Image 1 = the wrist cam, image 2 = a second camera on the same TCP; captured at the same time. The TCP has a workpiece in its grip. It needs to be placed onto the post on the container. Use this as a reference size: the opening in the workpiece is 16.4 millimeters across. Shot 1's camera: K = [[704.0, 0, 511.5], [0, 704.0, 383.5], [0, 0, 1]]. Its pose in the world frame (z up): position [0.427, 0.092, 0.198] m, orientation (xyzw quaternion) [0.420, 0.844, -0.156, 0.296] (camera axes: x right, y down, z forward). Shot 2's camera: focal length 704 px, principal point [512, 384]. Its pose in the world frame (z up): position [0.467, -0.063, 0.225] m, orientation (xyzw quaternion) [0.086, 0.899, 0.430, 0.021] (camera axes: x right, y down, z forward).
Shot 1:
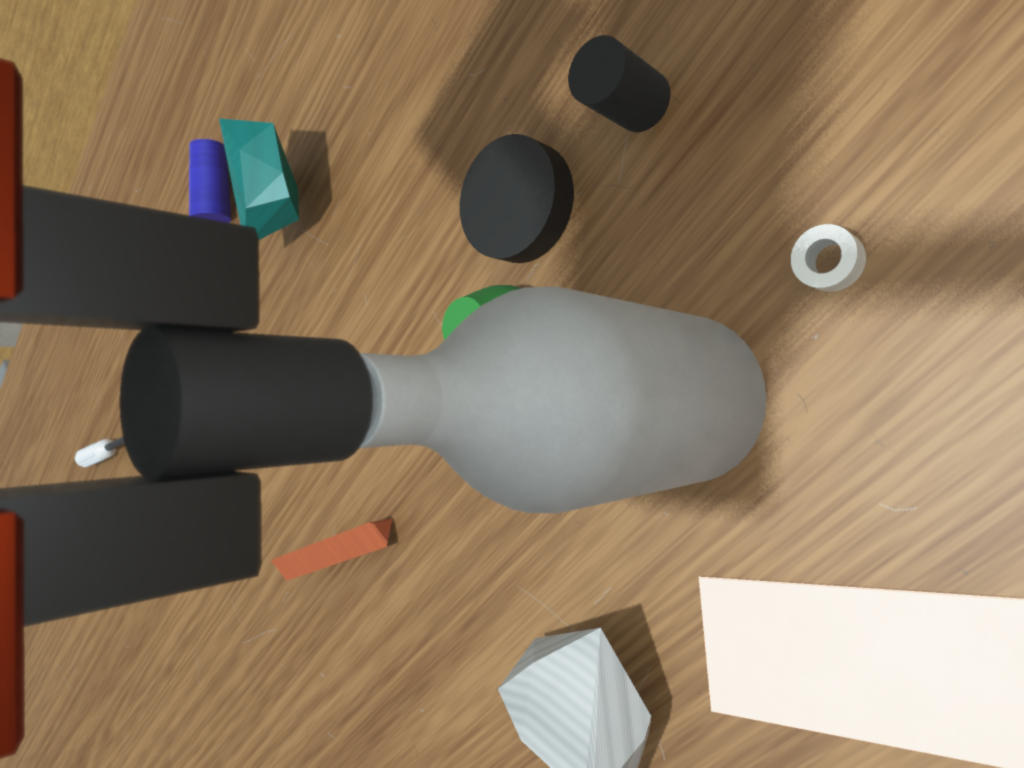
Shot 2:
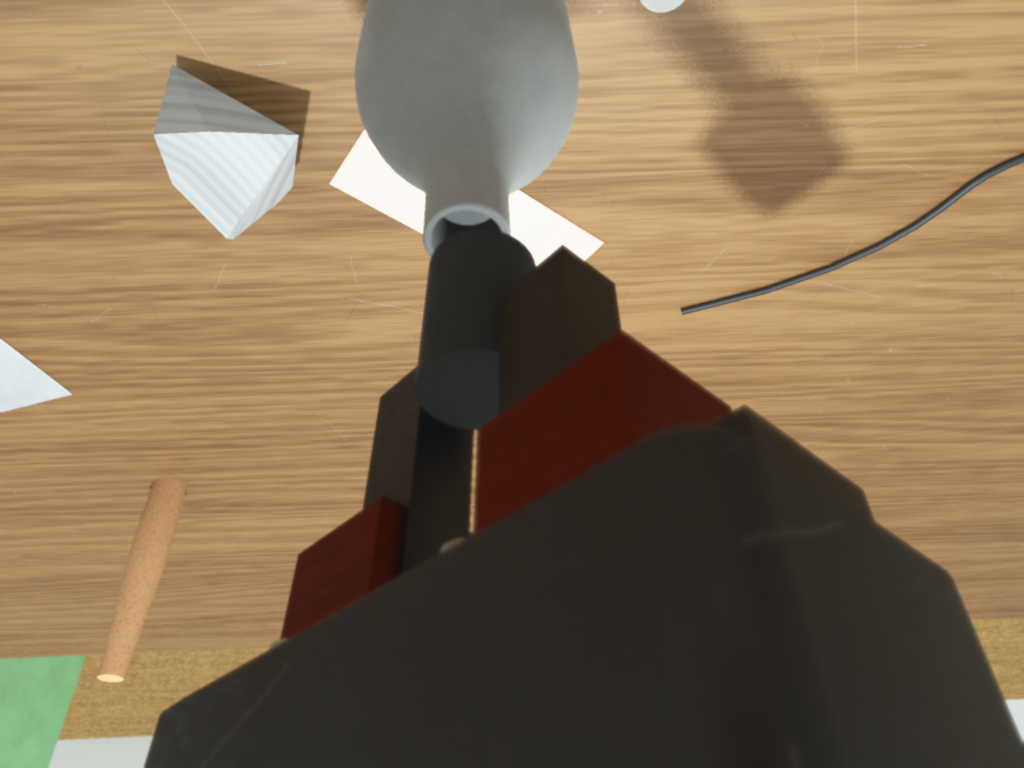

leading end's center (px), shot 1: [336, 399]
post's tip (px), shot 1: [351, 400]
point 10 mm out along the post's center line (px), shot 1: [299, 400]
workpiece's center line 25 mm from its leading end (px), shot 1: [173, 402]
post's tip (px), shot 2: [467, 240]
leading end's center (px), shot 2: [482, 271]
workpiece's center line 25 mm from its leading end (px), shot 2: [478, 377]
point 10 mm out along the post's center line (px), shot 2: [466, 277]
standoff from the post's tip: 6 mm
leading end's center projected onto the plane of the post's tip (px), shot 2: [482, 249]
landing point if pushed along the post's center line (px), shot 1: [365, 399]
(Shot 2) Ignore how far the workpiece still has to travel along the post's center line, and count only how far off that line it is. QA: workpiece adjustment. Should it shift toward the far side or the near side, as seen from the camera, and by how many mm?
Near side, 2 mm
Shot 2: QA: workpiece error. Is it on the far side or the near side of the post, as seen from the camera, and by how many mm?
Far side, 2 mm
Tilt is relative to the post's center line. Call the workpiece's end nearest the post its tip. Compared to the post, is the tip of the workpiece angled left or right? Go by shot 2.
Right.
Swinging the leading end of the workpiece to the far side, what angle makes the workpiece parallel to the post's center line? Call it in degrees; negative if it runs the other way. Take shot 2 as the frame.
-1.0
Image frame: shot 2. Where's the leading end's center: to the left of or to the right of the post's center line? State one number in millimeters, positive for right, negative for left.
3
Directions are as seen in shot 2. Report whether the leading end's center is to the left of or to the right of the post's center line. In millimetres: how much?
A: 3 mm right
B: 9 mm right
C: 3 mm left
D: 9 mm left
A
